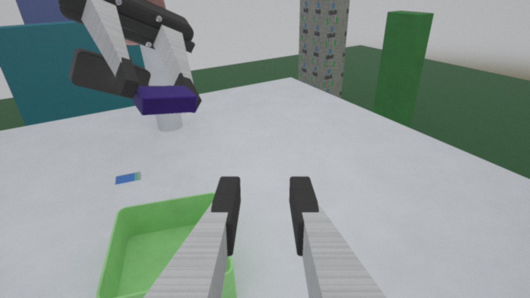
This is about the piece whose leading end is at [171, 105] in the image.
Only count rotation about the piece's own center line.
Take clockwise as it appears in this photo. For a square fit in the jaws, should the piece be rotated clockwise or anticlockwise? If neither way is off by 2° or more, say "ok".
clockwise
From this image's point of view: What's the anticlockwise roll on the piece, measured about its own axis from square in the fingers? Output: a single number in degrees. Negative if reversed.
17
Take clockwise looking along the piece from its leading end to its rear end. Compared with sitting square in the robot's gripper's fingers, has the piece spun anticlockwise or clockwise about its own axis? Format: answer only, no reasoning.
anticlockwise
